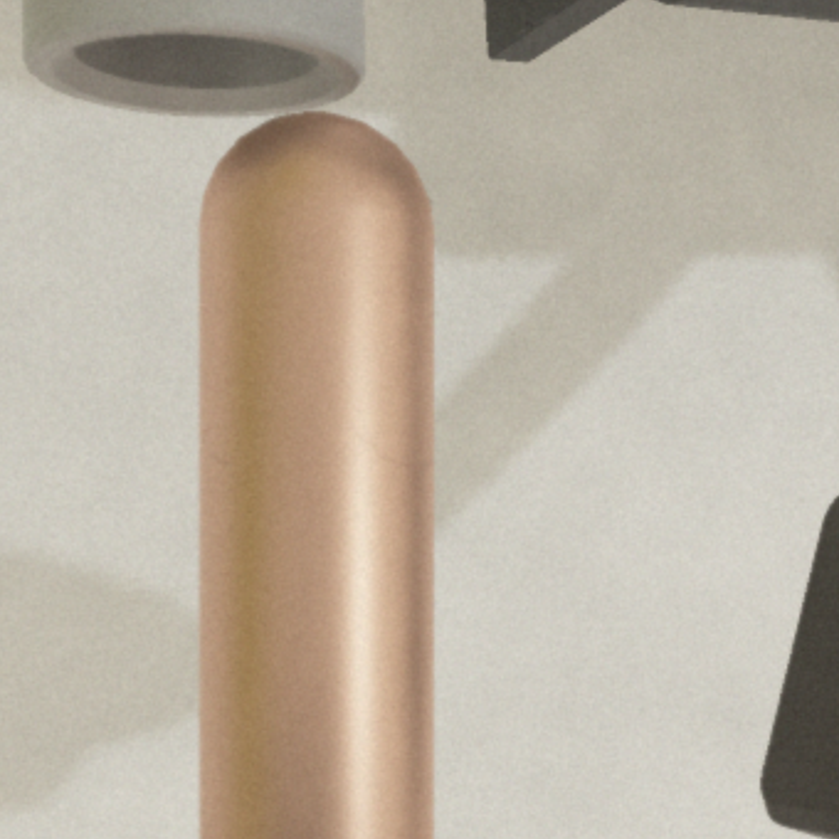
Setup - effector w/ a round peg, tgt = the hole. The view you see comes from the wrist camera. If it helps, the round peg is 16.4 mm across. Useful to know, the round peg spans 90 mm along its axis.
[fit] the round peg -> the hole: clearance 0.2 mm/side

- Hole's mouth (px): [198, 76]
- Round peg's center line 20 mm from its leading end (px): [318, 400]
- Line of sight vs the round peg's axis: 76°
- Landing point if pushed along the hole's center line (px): [317, 76]
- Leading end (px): [318, 117]
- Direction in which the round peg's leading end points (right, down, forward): [0.00, -1.00, 0.00]
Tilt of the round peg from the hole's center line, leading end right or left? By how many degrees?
1° right
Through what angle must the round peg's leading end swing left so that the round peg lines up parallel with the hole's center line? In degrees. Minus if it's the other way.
+1
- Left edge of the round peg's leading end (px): [294, 115]
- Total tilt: 1°
